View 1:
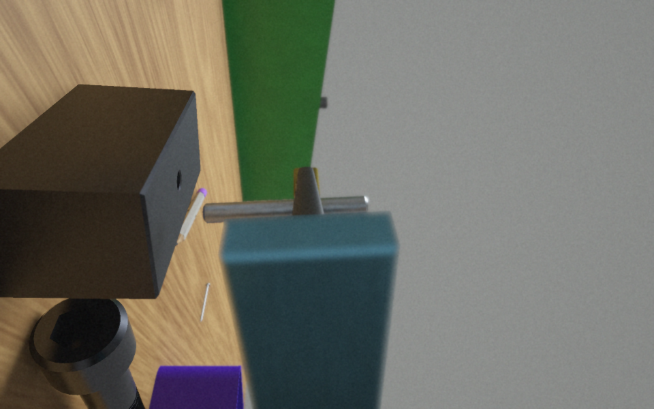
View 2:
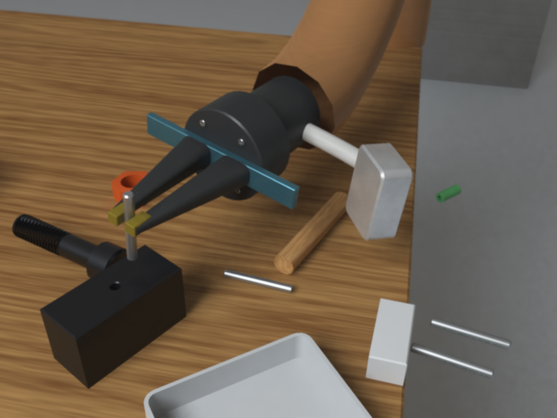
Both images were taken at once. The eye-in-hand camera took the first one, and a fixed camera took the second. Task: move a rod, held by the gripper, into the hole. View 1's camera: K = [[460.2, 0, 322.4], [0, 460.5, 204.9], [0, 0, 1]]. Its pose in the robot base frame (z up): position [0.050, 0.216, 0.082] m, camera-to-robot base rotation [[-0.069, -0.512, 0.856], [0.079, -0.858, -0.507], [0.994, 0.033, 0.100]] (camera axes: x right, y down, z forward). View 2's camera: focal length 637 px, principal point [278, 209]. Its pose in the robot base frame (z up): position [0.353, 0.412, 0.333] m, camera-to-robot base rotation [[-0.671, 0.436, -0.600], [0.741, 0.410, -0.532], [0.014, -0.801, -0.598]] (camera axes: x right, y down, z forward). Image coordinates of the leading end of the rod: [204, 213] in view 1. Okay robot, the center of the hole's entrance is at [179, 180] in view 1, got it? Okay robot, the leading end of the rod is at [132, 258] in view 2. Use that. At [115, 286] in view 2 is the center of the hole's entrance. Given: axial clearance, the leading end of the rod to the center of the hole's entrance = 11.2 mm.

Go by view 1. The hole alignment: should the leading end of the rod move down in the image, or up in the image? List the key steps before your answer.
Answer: Tip at [204, 213], hole at [179, 180]
Gap along the axis ≈ 11.2 mm
Pushed straight in, it lands at [169, 212]
Its miss has a component of 32.0 px down in the image
Scale that way ≈ 2.92 px/mm
Offset = 32.0 / 2.92 = 11.0 mm
=> Up
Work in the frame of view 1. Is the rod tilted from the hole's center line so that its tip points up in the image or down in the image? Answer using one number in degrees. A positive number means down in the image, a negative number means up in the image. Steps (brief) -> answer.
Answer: Tip at [204, 213]
50 mm back along its center line: [354, 206]
If it were straight, that would be at [353, 217]
The difference has a component of 12.1 px up in the image
At about 2.96 px/mm, that's 12.1 / 2.96 = 4.1 mm
Its back end leans asin(4.1 / 50) = 5° that way, so its tip points down in the image
=> 5
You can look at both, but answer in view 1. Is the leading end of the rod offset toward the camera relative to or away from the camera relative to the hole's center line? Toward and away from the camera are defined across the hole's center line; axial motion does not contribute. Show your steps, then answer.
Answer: View 1: tip at [204, 213], hole at [179, 180]
View 2: tip at [132, 258], hole at [115, 286]
Let g be the gap along the axis, d the offset away from view 1's camera, and s the offset downward in view 1
s ≈ 11.0 mm
In view 1 it looks 8.1 mm out along the axis: 0.98 g + 0.2 d - 0.01 s = 8.1
In view 2 it looks 14.0 mm across the axis (right is positive): -1.0 d + 0.02 s = 14.0
Solving: g = 11.2 mm, d = -13.8 mm
=> Toward
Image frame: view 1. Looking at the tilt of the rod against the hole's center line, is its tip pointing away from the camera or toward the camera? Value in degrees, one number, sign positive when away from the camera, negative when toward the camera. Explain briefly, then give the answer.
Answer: Tip at [204, 213]
50 mm back along its center line: [354, 206]
If it were straight, that would be at [353, 217]
The difference has a component of 1.6 px toward the camera
At about 0.5 px/mm, that's 1.6 / 0.5 = 3.2 mm
Its back end leans asin(3.2 / 50) = 4° that way, so its tip points away from the camera
=> 4
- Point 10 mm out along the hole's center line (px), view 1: [207, 181]
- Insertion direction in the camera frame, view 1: [-0.99, -0.03, -0.10]
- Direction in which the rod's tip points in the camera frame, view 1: [-1.00, 0.05, -0.03]
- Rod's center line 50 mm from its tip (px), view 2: [128, 198]
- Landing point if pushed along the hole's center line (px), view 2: [134, 270]
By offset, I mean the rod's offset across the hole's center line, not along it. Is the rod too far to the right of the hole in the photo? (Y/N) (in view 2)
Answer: Y
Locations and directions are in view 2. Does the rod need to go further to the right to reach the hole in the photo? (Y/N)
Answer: N
